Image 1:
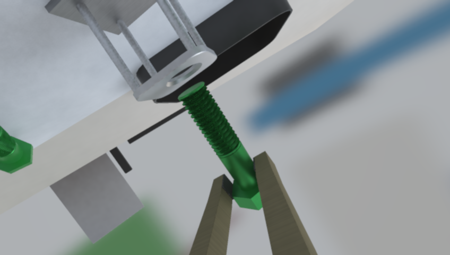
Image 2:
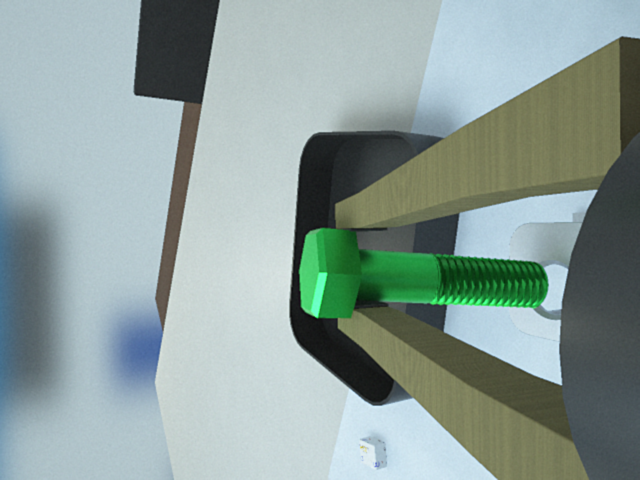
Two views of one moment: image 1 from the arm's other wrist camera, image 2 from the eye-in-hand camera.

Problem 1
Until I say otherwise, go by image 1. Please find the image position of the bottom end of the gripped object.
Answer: [190, 89]
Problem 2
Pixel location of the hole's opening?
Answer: [184, 75]
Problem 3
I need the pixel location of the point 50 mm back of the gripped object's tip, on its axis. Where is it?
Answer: [229, 149]
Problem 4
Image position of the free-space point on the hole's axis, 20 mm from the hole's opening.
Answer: [202, 103]
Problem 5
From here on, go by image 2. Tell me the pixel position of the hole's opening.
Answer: [551, 289]
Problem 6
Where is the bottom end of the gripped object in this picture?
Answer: [533, 284]
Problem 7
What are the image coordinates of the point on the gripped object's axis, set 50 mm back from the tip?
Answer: [423, 278]
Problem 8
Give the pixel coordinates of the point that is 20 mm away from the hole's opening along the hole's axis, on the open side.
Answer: [520, 293]
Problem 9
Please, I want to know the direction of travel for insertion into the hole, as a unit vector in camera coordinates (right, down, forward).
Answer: [0.87, -0.02, 0.49]
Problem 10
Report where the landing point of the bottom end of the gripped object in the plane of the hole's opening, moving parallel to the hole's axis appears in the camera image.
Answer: [546, 283]
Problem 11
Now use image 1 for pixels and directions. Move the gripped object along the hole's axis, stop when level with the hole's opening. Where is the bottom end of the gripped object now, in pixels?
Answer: [182, 77]
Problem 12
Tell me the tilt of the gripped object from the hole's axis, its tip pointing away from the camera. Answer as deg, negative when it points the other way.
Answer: -16
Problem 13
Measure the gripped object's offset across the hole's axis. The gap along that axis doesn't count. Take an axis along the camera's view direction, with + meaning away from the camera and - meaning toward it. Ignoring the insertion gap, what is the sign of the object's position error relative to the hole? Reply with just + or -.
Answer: +
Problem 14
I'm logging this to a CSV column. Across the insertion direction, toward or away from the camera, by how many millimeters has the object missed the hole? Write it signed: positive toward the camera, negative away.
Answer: -3
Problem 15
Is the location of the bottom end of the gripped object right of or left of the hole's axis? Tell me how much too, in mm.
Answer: Left, 2 mm
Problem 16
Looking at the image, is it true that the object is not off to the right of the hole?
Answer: Yes
